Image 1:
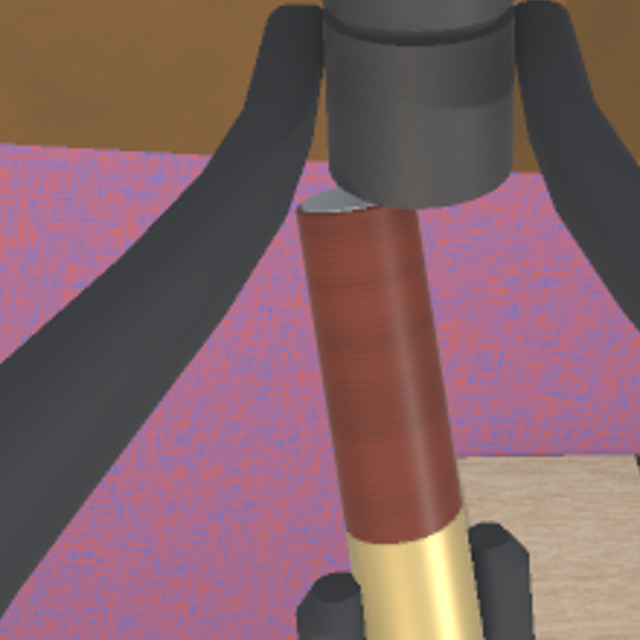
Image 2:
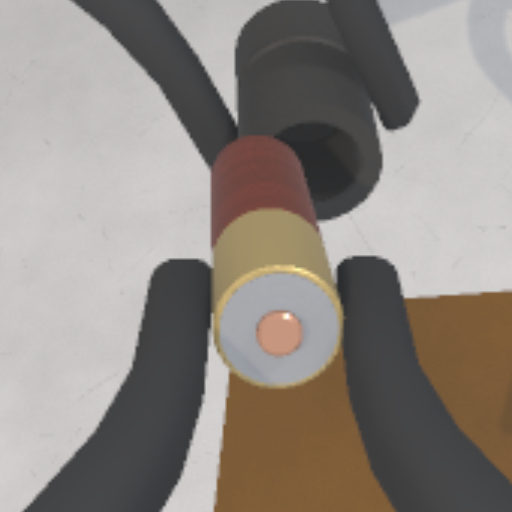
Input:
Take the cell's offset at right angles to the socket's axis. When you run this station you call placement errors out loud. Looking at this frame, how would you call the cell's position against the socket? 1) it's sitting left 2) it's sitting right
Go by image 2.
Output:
1

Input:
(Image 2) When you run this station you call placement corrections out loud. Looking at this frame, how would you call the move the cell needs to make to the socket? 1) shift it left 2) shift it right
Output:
2

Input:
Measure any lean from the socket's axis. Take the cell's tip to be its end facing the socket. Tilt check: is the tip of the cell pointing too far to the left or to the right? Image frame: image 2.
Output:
left

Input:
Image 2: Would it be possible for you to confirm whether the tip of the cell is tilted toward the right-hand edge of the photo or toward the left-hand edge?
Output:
It is tilted toward the left-hand edge.

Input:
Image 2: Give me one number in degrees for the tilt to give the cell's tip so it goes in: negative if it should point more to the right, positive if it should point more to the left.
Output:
-2°

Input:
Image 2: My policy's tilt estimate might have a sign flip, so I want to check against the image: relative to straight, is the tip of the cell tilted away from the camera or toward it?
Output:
The tip is tilted away from the camera.
